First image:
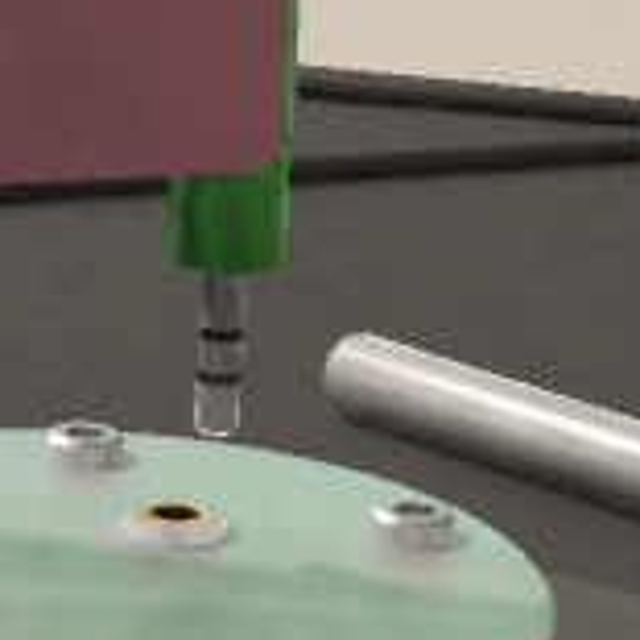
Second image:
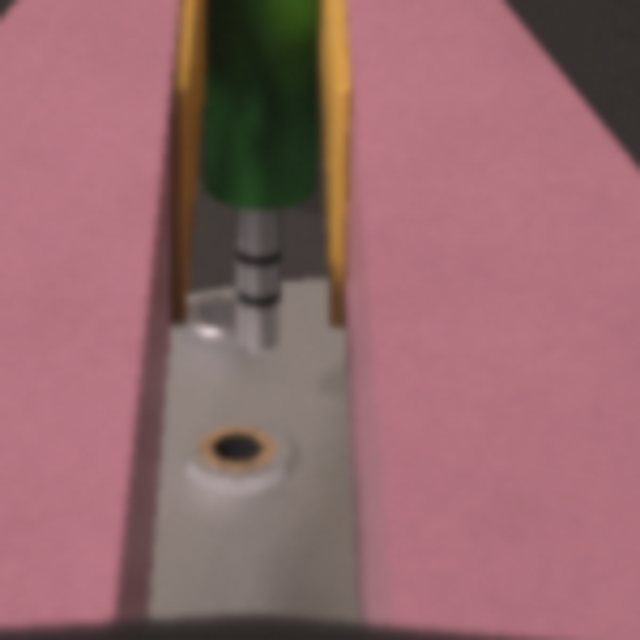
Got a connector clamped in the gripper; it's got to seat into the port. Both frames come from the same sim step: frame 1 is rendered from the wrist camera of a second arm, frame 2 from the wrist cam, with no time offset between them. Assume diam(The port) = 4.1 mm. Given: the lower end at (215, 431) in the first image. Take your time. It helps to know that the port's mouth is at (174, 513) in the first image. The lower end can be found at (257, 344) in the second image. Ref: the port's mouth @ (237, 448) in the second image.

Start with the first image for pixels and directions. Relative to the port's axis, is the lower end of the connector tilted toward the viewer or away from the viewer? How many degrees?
0.0°

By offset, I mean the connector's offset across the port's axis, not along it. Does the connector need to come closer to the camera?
No.

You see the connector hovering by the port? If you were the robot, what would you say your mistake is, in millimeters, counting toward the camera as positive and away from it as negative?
+1 mm

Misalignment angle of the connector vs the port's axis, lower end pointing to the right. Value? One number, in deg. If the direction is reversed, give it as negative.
0.0
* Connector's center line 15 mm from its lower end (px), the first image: (226, 246)
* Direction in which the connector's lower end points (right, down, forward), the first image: [-0.05, 0.95, 0.30]
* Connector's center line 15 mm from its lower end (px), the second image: (260, 171)
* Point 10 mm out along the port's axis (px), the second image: (238, 334)
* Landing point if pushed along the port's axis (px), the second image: (256, 427)
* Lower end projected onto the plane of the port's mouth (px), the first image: (210, 521)
